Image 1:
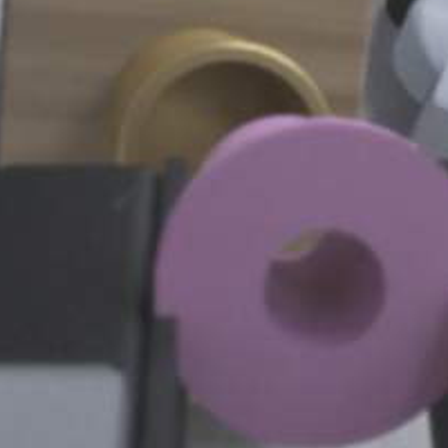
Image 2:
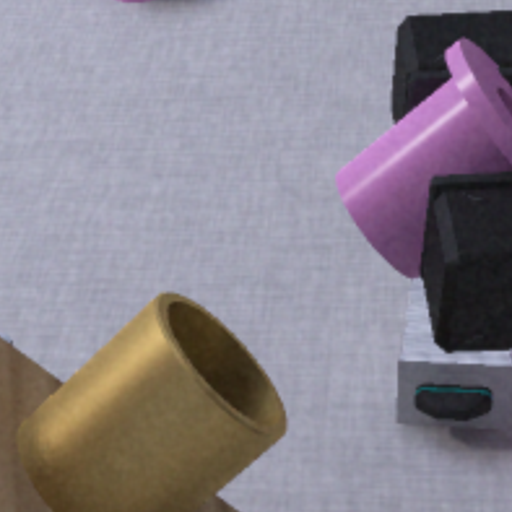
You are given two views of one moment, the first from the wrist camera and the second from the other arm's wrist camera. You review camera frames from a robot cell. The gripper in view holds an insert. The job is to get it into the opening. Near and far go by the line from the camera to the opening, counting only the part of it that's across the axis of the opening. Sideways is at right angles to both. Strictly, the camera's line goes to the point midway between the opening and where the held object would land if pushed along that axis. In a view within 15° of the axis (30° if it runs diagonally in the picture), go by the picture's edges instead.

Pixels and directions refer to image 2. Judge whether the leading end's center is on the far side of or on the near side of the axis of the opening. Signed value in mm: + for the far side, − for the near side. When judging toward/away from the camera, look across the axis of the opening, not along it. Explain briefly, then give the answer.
Image 2: leading end at (378, 224), opening at (224, 362)
Image 1: leading end at (284, 210), opening at (229, 152)
Let g be the gap along the axis, d the offset away from image 2's camera, and s the offset downward in image 2
s ≈ 0.0 mm
In image 2 it looks 24.8 mm out along the axis: 0.95 g + 0.31 d = 24.8
In image 1 it looks 6.7 mm out along the axis: 0.25 g + 0.95 d + 0.2 s = 6.7
Solving: g = 26.0 mm, d = 0.2 mm
So: 0.2
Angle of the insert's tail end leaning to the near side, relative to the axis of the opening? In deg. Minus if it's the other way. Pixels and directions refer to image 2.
5
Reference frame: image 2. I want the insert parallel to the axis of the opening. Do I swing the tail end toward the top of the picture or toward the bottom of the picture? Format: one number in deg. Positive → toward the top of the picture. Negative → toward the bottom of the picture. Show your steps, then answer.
Leading end at (378, 224)
10 mm back along its center line: (445, 172)
If it were straight, that would be at (442, 167)
The difference has a component of 5.6 px toward the bottom of the picture
At about 8.53 px/mm, that's 5.6 / 8.53 = 0.7 mm
Its tail end leans asin(0.7 / 10) = 4° that way, so its leading end points toward the top of the picture
So: 4
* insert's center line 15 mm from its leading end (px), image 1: (312, 264)
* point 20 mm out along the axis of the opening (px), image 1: (268, 193)
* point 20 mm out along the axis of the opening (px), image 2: (340, 258)
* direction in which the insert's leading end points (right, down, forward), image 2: [-0.71, 0.51, 0.49]
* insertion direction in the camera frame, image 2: [-0.69, 0.59, 0.42]
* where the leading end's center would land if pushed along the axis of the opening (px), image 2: (224, 362)
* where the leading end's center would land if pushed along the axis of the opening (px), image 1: (230, 153)
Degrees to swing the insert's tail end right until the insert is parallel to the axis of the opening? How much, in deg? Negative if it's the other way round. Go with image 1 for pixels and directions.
6
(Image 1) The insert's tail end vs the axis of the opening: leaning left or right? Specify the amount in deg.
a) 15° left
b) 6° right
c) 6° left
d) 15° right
c
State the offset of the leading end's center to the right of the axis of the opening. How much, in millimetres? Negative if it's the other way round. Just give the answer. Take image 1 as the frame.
0.1
